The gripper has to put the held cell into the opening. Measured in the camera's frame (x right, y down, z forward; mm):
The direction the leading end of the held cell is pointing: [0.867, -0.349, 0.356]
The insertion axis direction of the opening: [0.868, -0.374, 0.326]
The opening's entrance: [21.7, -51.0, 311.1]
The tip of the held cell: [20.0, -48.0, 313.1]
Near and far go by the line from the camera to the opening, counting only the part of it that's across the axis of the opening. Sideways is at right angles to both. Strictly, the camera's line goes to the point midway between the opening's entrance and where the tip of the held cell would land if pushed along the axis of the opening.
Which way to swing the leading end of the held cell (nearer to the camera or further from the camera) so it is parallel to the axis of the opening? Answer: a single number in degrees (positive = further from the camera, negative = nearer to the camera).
-2
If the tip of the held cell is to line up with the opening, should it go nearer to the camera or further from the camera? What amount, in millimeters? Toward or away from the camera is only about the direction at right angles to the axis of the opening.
3 mm nearer
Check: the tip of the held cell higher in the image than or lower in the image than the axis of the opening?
lower
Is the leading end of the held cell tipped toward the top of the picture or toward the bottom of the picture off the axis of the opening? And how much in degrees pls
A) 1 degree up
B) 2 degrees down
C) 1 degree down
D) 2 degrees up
B
